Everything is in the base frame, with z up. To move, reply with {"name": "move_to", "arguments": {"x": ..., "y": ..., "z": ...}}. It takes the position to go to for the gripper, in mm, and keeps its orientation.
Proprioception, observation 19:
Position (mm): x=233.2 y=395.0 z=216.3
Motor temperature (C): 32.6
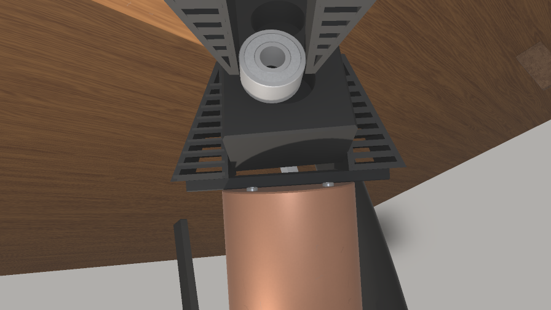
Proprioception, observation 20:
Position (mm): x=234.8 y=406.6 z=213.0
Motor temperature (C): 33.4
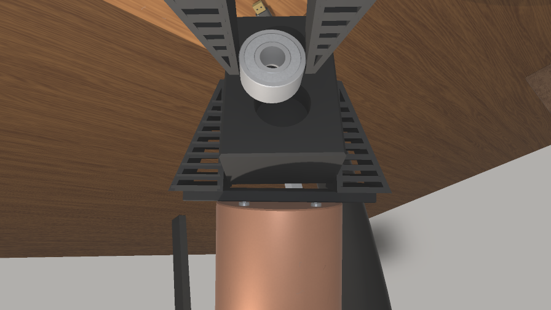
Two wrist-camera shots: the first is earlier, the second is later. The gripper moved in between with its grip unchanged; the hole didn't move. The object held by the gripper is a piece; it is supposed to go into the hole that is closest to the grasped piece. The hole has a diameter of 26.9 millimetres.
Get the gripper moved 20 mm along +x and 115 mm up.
{"name": "move_to", "arguments": {"x": 254.8, "y": 406.6, "z": 328.0}}

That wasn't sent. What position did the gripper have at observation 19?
x=233.2 y=395.0 z=216.3
